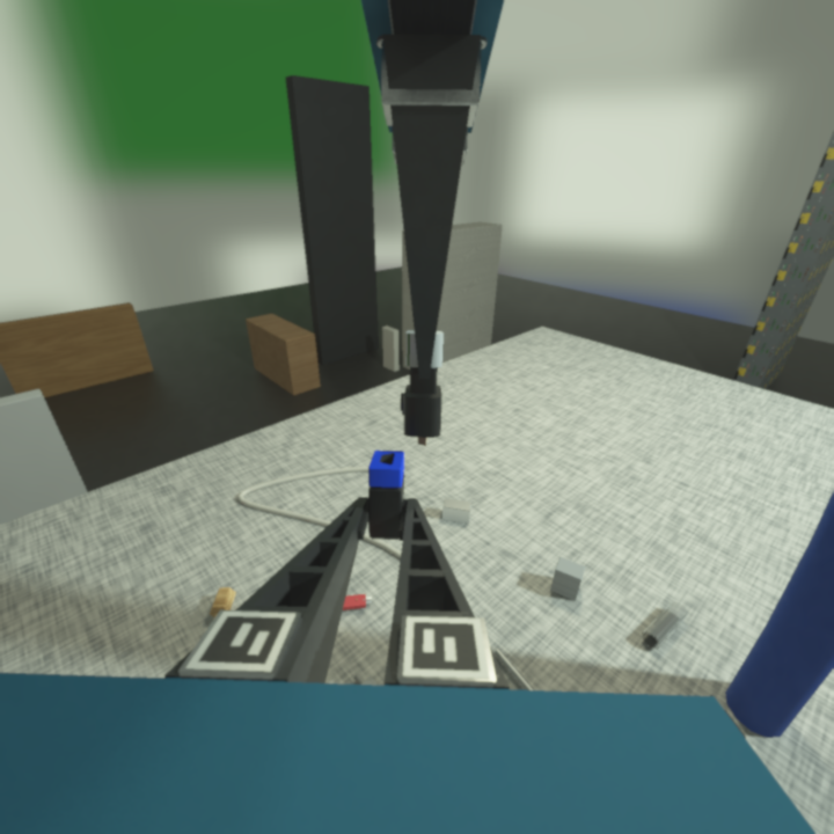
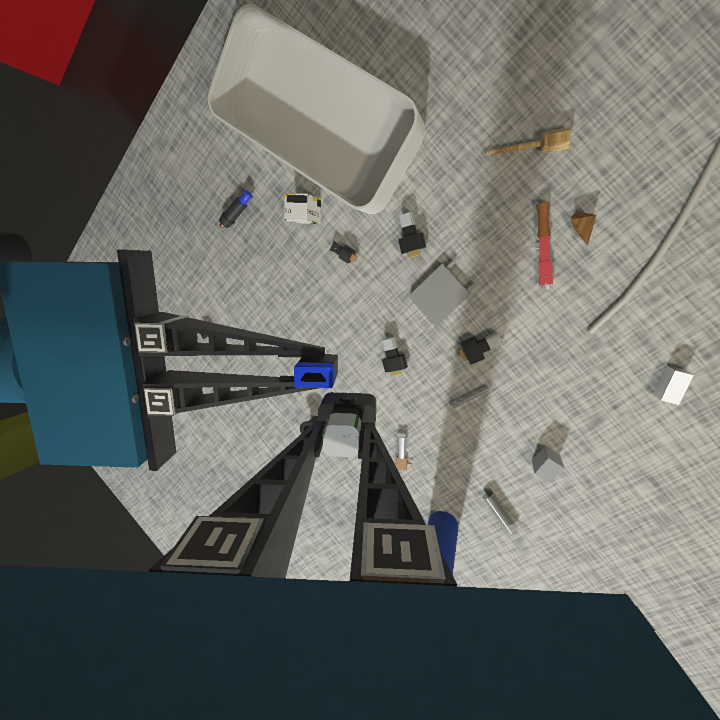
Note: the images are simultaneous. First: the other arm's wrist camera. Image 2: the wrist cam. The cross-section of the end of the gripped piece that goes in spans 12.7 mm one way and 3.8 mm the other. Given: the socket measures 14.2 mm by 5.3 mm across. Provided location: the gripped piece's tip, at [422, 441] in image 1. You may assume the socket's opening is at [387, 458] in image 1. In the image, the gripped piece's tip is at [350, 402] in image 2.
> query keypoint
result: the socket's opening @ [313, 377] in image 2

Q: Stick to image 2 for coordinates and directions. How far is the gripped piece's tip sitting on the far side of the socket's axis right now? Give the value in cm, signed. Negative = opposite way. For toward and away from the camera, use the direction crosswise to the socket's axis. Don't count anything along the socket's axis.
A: 0.60

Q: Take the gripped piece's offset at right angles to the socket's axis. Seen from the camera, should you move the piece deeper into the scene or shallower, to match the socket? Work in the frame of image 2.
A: Shallower

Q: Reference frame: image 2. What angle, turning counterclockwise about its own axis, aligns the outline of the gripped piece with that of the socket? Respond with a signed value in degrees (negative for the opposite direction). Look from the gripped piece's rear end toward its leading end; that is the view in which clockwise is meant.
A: 0
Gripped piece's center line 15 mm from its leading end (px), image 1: [422, 407]
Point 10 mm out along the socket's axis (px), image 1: [387, 434]
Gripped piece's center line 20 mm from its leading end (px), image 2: [347, 416]
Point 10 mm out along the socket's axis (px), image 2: [310, 383]
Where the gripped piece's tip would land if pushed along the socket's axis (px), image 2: [351, 401]
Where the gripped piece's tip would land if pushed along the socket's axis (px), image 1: [422, 443]

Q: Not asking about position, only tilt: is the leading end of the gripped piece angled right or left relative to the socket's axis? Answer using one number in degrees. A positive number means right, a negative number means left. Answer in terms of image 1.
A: 0
